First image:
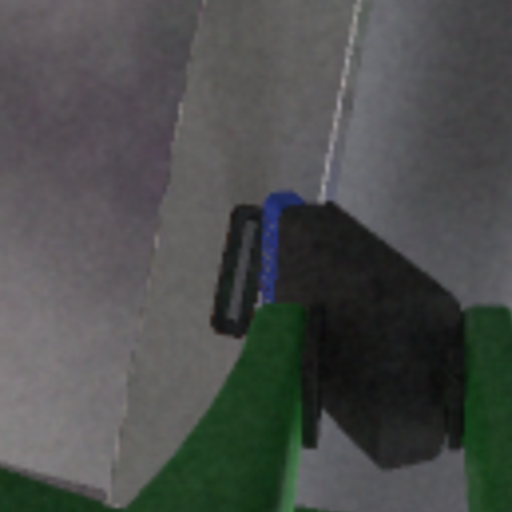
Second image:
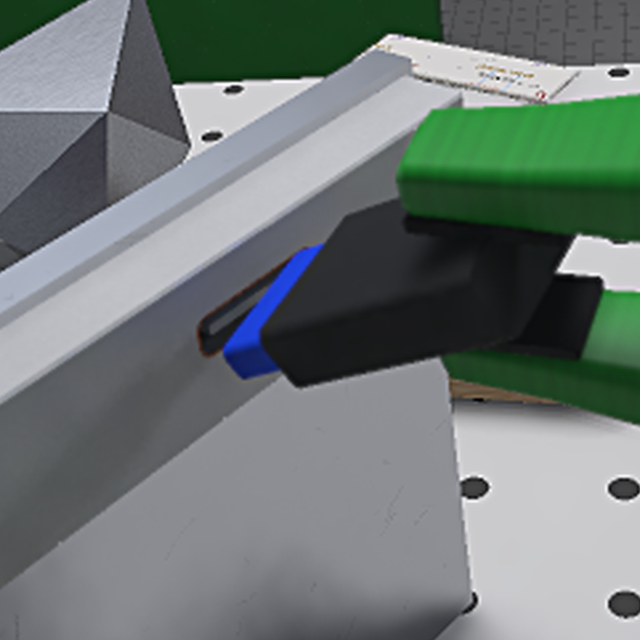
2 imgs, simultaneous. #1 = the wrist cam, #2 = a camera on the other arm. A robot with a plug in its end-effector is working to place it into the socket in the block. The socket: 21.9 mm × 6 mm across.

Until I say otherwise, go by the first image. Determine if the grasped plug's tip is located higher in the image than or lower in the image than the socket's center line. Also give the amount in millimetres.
5 mm higher
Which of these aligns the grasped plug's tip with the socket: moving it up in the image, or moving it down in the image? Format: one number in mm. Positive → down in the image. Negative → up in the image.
+5
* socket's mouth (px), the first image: (241, 271)
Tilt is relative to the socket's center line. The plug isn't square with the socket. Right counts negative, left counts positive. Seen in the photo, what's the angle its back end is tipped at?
-25.8°
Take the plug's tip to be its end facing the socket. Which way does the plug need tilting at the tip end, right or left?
Right
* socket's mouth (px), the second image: (258, 301)
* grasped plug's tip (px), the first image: (277, 254)
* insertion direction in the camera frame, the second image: [-0.75, -0.31, 0.59]
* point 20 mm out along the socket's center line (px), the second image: (366, 350)
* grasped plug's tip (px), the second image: (272, 313)
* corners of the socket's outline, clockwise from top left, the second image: (196, 324), (310, 245), (316, 280), (204, 360)
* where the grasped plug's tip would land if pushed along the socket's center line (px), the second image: (221, 290)
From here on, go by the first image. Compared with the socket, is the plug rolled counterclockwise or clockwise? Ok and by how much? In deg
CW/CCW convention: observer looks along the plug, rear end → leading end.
9.7° counterclockwise
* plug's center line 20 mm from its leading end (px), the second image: (381, 282)
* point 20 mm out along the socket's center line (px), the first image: (228, 295)
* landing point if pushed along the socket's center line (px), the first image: (281, 244)
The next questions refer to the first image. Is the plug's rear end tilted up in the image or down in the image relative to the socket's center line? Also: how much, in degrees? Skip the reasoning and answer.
14.2° down
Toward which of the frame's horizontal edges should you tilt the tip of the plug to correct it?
Toward the bottom edge
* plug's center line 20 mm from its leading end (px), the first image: (334, 308)
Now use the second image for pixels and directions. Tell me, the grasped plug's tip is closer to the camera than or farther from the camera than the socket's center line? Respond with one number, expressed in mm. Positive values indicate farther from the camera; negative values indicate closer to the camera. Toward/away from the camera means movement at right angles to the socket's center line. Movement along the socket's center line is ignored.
-8
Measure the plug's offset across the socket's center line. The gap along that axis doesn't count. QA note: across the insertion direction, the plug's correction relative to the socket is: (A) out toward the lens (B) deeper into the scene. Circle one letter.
B
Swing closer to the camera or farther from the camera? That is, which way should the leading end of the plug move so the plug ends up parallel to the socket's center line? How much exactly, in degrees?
15.7° closer
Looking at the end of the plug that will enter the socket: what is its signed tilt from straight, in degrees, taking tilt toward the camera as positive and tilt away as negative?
-15.7°
